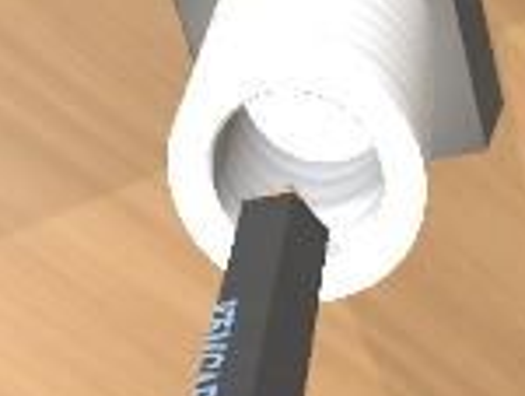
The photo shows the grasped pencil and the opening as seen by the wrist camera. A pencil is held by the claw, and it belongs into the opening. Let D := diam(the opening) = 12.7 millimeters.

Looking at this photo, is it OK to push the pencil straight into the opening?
Yes. It's lined up and straight, so push it straight in.
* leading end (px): (290, 189)
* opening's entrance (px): (298, 181)
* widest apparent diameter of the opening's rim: 181 px
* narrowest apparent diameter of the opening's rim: 160 px
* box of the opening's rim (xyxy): [210, 94, 383, 262]
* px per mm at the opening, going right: 14.1
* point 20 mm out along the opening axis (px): (273, 301)
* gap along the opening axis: 0.2 mm
